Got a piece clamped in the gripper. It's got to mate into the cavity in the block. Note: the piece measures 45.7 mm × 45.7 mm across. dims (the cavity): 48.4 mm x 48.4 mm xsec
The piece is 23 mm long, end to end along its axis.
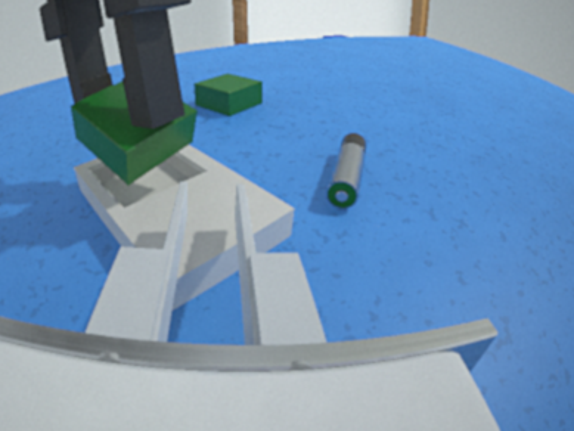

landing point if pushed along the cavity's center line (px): (139,171)
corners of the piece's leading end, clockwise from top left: (77,138), (138,105), (191,142), (128,185)
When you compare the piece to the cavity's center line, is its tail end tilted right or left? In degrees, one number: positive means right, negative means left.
6
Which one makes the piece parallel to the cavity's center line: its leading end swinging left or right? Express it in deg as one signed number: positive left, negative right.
-6
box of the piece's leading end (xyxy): [77, 105, 191, 185]
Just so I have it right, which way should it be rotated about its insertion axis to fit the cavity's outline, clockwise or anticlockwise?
Clockwise
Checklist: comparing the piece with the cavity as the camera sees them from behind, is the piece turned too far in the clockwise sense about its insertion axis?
No
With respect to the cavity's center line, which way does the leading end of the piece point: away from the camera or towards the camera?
away
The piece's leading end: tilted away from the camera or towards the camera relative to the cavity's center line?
away
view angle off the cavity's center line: 60°
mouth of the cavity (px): (143,169)
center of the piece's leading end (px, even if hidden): (133,140)
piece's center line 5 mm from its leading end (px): (133,133)
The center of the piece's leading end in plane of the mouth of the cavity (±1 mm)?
no
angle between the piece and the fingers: 28°
